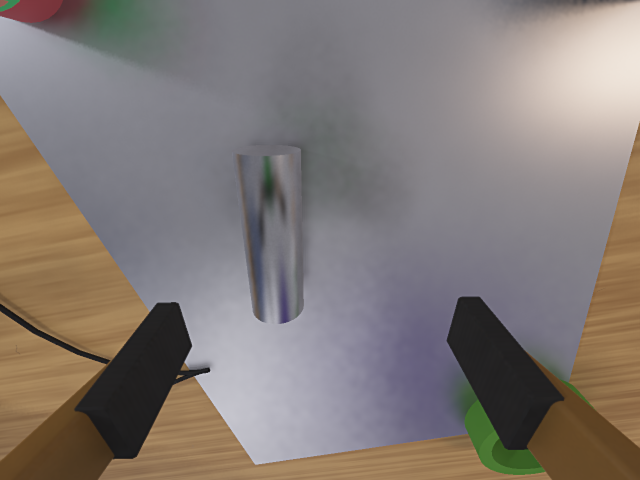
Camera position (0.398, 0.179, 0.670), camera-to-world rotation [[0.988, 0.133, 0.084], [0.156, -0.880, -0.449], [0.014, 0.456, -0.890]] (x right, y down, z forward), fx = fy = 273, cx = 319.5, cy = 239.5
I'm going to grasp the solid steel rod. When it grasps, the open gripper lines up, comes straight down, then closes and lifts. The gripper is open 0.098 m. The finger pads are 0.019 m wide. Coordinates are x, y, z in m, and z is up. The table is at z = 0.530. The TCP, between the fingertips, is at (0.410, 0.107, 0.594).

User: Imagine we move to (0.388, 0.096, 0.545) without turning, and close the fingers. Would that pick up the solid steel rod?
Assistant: Yes.
